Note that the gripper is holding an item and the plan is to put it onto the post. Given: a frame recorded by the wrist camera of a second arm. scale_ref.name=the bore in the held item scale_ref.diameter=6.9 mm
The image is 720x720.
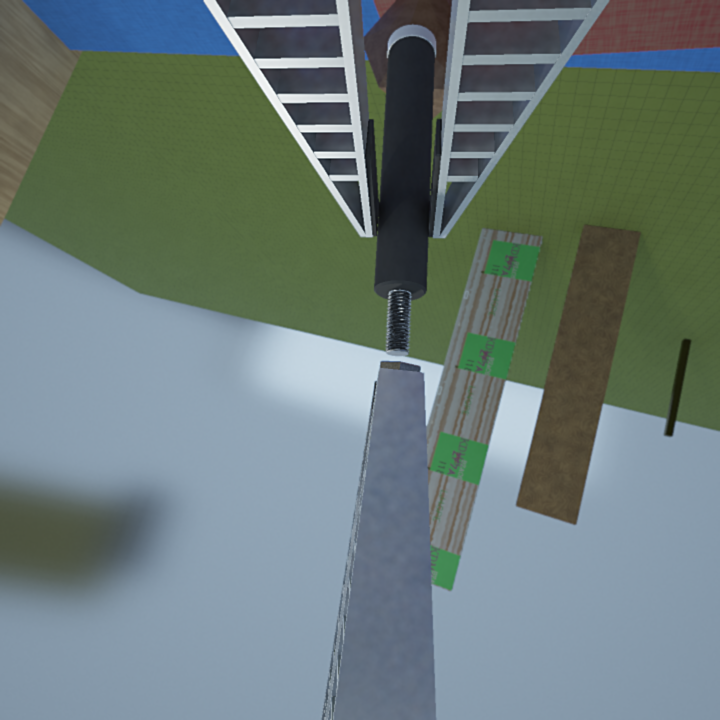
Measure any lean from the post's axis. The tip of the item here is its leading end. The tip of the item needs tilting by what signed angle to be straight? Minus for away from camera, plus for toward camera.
-4°
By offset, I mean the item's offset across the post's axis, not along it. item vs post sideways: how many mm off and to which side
1 mm, right
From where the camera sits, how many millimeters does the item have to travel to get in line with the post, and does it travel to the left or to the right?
1 mm, to the left
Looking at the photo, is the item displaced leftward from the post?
No
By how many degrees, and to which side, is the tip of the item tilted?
5° to the right
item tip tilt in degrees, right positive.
5
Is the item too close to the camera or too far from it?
Too close
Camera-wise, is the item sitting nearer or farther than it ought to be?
nearer
